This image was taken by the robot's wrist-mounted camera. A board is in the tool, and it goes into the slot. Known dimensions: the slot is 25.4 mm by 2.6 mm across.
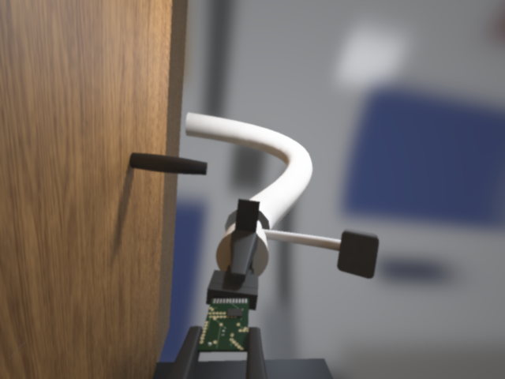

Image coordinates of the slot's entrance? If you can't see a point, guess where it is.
(231, 299)
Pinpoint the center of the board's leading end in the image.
(230, 299)
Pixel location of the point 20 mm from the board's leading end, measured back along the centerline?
(226, 324)
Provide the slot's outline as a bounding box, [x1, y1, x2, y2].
[213, 295, 250, 303]
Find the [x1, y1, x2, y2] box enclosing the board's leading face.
[211, 298, 249, 300]
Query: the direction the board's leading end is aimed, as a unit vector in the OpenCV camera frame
[-0.01, -0.23, 0.97]
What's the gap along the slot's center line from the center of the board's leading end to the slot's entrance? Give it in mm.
7.5 mm
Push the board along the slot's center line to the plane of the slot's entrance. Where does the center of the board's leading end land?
(231, 292)
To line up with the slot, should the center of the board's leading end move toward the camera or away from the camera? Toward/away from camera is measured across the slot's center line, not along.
away
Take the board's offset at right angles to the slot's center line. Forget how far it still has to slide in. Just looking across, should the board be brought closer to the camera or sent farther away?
farther away
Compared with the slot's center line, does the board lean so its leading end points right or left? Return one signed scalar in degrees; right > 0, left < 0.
-2
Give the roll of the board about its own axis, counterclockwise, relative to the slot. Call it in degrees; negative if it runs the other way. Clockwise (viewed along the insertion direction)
+7
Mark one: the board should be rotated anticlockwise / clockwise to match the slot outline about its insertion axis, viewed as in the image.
clockwise
